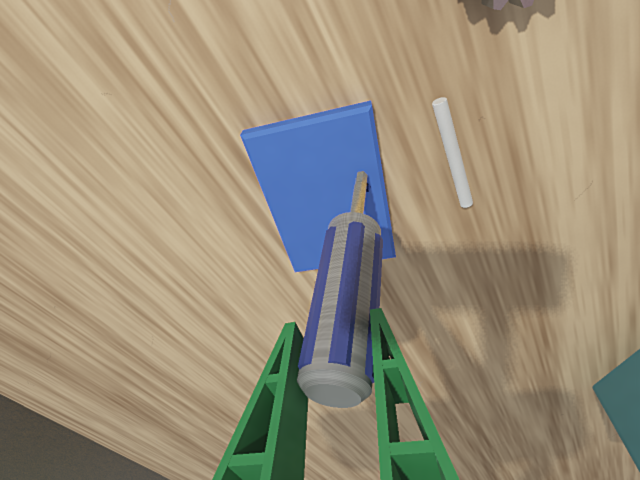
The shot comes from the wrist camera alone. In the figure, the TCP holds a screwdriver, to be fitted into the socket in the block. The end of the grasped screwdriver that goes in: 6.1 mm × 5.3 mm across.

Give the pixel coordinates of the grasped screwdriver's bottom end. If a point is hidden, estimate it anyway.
[361, 175]
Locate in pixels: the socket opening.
[364, 187]
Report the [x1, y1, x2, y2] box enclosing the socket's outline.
[358, 182, 370, 192]
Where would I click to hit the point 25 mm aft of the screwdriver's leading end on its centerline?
[357, 206]
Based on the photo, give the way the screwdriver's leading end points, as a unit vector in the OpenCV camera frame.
[0.16, -0.71, 0.69]
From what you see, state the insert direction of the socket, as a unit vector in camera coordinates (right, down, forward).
[0.05, -0.63, 0.78]
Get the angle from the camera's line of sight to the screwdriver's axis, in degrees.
35.5
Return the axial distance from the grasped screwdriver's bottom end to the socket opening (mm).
1.9
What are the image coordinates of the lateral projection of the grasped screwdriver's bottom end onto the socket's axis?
[364, 189]
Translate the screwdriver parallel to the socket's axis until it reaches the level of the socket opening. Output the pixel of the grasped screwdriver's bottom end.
[361, 173]
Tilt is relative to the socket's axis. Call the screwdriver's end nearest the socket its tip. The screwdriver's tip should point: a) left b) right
a
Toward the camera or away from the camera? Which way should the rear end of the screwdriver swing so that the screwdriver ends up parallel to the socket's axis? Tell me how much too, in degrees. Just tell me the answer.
5.8 degrees toward
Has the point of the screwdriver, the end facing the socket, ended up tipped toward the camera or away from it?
Toward the camera
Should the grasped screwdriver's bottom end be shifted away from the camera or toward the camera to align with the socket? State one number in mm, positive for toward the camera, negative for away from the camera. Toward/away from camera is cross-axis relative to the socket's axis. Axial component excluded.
-8.7
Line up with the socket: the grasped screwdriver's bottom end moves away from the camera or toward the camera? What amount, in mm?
8.7 mm away
